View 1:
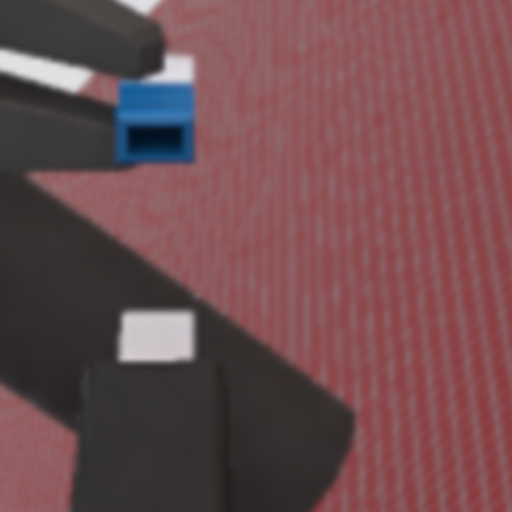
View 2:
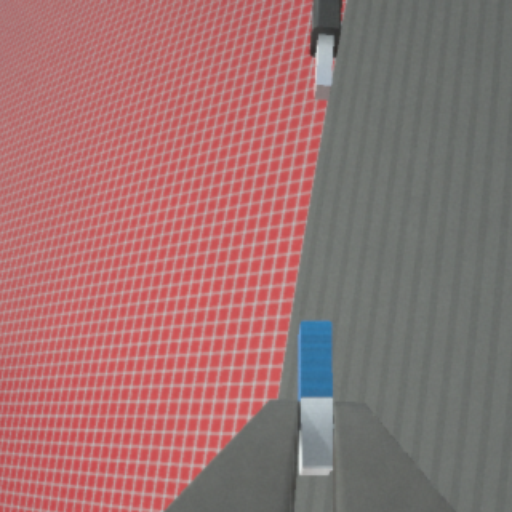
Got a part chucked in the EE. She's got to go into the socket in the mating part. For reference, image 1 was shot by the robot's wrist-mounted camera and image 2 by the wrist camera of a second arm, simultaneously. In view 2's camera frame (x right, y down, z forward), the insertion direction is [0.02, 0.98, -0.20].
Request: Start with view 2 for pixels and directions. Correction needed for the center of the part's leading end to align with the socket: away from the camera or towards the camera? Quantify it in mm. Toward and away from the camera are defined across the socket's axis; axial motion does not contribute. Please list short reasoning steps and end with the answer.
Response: View 2: tip at (322, 92), socket at (314, 327)
View 1: tip at (158, 328), socket at (156, 140)
Let g be the gap along the axis, d the offset away from view 2's camera, and s the offset to the right in view 2
s ≈ 1.9 mm
In view 2 it looks 55.4 mm out along the axis: 0.95 g - 0.32 d = 55.4
In view 1 it looks 0.2 mm across the axis (right is positive): 1.0 d - 0.07 s = 0.2
Solving: g = 58.4 mm, d = 0.3 mm
Answer: 0.3 mm towards
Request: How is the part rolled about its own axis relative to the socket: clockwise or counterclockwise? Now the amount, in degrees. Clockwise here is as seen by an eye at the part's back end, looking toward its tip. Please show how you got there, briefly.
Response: Across its tip, its midline runs from (315, 92) to (330, 93)
Matched to the socket, that would run from (315, 92) to (330, 93)
So it's rolled about 0°
Answer: 0 degrees
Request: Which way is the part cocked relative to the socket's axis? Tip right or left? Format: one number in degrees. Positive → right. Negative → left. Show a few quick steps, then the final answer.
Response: Tip at (322, 92)
20 mm back along its center line: (325, 27)
If it were straight, that would be at (322, 27)
The difference has a component of 3.0 px right
At about 4.11 px/mm, that's 3.0 / 4.11 = 0.7 mm
Its back end leans asin(0.7 / 20) = 2° that way, so its tip points left
Answer: -2
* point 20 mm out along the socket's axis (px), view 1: (156, 189)
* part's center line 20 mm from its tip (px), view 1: (154, 417)
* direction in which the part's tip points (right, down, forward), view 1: [-0.04, -0.52, 0.86]
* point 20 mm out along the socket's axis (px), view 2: (314, 239)
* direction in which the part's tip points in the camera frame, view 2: [-0.01, 0.98, -0.19]
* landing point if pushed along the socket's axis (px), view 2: (323, 328)
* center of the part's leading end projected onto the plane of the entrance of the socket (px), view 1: (157, 155)
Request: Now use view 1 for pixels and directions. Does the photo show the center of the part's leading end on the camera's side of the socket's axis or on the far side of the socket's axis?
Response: far side
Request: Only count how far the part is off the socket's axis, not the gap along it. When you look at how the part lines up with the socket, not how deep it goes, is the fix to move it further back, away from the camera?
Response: No
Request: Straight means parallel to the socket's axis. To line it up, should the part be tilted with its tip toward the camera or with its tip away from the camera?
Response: Tilt it 2° with its tip away from the camera.
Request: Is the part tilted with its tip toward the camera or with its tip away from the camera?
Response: It's tilted 2° with its tip toward the camera.
